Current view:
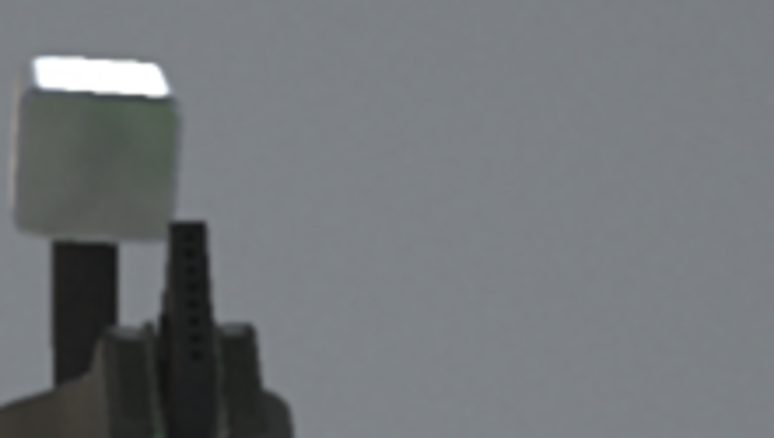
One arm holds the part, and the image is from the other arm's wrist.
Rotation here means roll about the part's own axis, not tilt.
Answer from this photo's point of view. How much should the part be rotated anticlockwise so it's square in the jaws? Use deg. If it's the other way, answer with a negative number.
+4
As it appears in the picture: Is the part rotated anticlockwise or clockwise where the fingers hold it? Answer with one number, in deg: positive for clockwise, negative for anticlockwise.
+4
